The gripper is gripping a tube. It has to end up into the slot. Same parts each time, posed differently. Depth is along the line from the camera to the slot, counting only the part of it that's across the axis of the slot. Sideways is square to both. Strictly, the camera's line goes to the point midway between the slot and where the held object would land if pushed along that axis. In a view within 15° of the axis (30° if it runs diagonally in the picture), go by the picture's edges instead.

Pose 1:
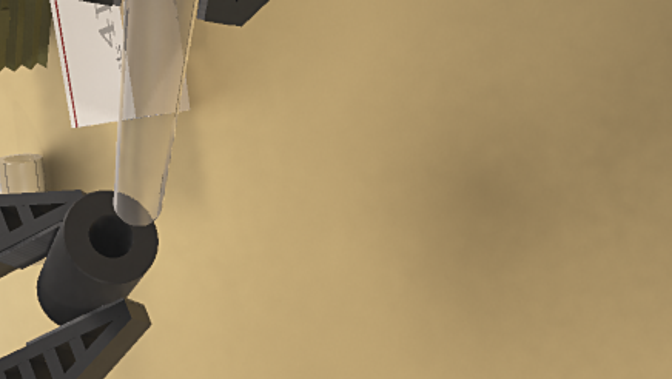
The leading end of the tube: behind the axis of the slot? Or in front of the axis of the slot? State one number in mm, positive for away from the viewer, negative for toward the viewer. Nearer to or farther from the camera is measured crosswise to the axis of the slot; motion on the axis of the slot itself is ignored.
-3
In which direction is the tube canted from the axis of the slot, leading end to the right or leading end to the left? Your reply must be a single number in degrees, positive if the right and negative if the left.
11.1
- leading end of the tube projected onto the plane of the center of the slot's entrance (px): (110, 249)

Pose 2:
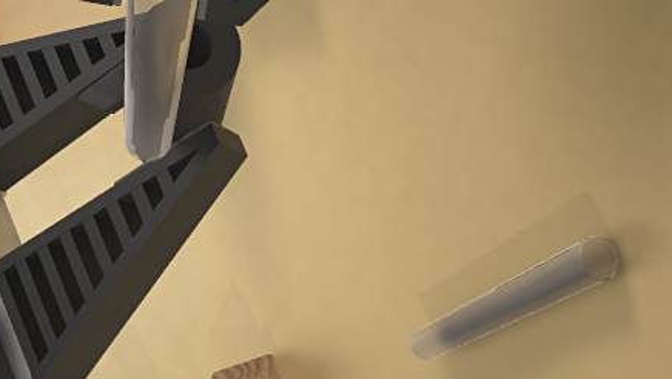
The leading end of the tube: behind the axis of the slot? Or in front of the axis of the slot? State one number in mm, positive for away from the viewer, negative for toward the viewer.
-22
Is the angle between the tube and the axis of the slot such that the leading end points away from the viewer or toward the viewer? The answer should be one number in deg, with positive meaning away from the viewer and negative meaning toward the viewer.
6.5
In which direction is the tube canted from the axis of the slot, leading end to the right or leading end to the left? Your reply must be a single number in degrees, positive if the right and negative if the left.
0.0
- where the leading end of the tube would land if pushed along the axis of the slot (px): (147, 141)

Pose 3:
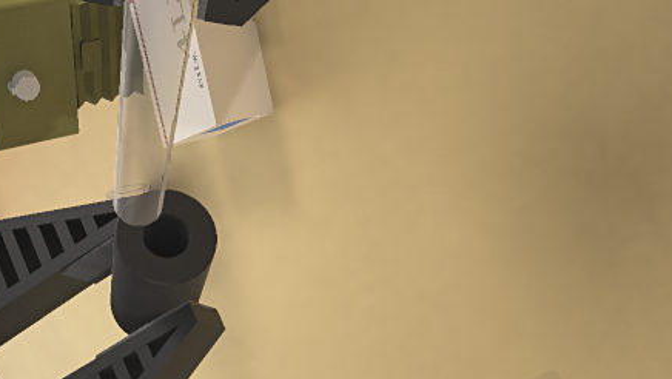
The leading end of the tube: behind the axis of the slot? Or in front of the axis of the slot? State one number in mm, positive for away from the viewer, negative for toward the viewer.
-1
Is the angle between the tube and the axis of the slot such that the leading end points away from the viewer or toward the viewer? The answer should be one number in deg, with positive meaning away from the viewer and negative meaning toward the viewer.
0.0
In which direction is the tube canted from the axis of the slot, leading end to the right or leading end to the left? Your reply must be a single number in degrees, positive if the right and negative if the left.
0.0
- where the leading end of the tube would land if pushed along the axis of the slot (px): (134, 236)
